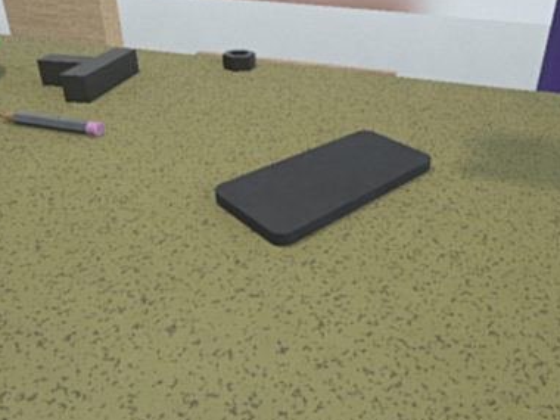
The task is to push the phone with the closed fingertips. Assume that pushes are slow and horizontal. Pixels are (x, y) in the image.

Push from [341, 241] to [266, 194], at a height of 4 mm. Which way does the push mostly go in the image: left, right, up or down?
left

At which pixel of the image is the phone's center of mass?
[331, 176]

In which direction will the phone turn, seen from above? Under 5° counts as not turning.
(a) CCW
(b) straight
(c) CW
c
